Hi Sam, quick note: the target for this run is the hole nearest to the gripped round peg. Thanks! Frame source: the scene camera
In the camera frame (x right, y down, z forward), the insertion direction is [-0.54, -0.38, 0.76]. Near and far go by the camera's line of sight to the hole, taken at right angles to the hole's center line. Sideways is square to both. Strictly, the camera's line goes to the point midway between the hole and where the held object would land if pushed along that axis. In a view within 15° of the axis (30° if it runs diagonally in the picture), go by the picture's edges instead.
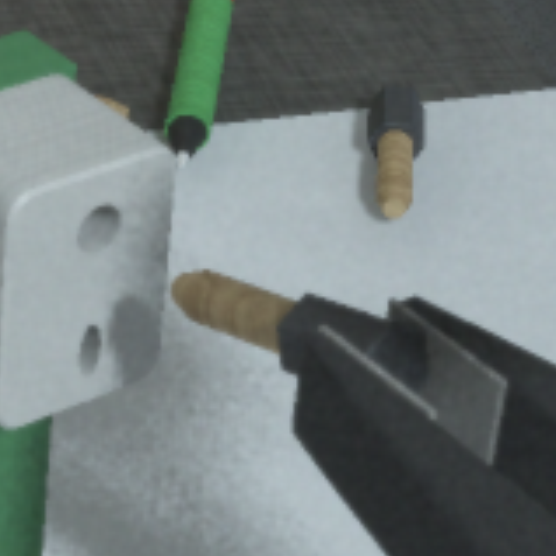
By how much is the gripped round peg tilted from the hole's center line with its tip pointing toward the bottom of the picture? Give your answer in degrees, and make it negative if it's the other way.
11
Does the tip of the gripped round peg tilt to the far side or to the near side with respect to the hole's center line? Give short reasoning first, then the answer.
If it were straight, the gripped round peg would be seen about 52° from end-on
It's seen about 40° from end-on
Its back end leans 52 - 40 = 12° to the near side, so its tip points to the far side
Answer: far side
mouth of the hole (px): x=99, y=229
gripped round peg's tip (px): x=183, y=289
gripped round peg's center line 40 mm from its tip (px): x=358, y=354
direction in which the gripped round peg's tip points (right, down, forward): [-0.50, -0.11, 0.86]
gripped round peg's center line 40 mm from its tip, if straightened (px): x=363, y=423
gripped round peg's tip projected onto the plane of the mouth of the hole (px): x=108, y=233
